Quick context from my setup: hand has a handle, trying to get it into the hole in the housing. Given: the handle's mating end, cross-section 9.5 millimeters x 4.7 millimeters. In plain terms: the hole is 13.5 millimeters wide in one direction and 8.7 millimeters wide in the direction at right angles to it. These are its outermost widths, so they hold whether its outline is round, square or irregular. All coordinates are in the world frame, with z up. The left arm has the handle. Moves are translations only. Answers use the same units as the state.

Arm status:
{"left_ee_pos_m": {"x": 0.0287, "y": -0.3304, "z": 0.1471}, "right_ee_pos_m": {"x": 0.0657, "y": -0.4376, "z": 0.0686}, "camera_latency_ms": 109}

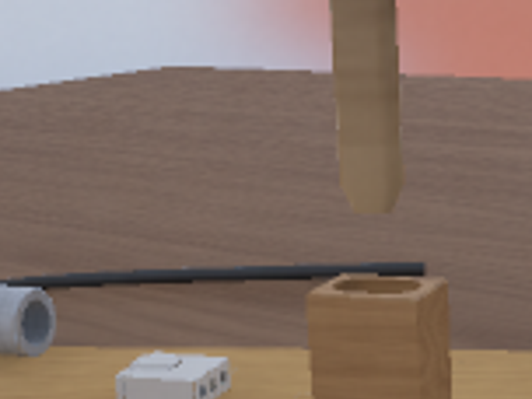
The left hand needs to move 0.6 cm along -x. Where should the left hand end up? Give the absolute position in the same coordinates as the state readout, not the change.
{"x": 0.0227, "y": -0.3304, "z": 0.1471}
